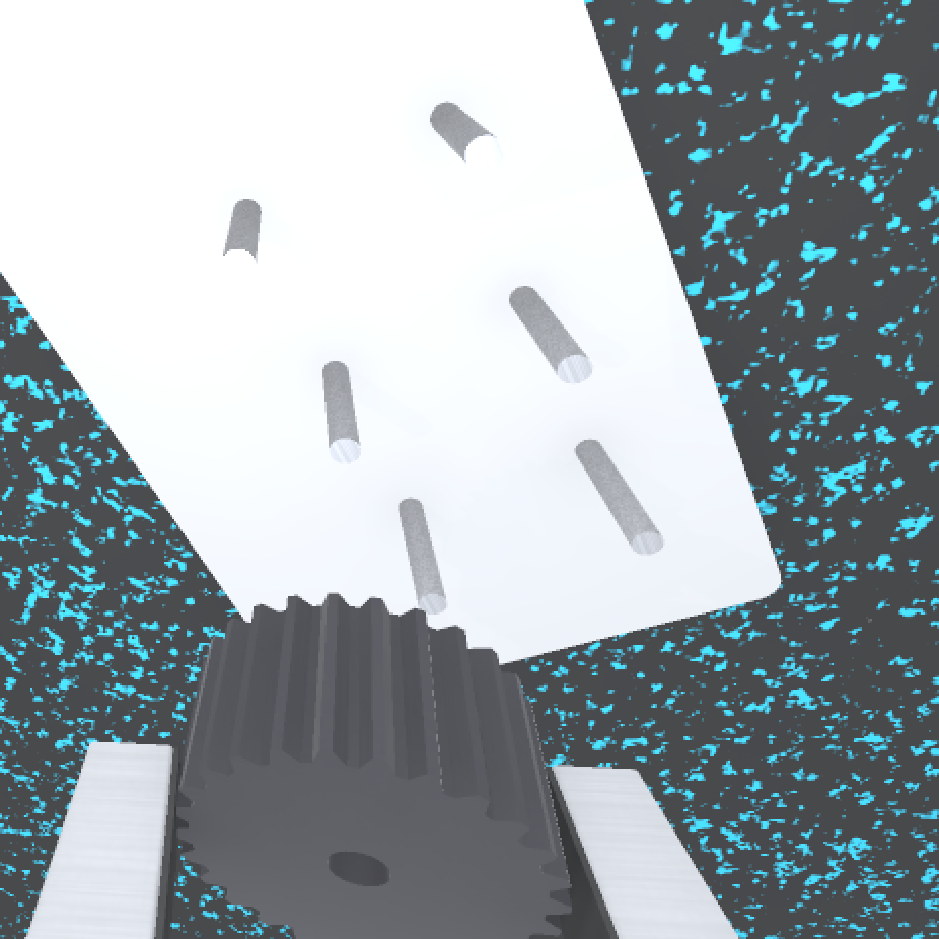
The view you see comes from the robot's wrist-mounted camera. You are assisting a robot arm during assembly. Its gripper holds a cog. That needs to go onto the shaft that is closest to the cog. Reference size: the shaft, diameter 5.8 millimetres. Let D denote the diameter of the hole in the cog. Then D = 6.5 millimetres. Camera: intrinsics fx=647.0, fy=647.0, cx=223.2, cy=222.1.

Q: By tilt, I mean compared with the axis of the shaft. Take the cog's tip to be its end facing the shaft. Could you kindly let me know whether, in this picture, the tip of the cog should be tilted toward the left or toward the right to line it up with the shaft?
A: The tip should be tilted toward the left.

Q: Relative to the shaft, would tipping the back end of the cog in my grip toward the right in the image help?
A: Yes

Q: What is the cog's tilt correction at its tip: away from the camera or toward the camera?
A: The tip needs 2° away from the camera.

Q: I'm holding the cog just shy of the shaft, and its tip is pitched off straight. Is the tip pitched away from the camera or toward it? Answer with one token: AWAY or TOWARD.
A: TOWARD

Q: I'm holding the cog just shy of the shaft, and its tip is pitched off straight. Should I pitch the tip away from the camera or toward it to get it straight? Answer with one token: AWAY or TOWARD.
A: AWAY

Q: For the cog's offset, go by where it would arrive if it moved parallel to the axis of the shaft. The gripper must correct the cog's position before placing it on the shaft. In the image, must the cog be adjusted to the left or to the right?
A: To the right
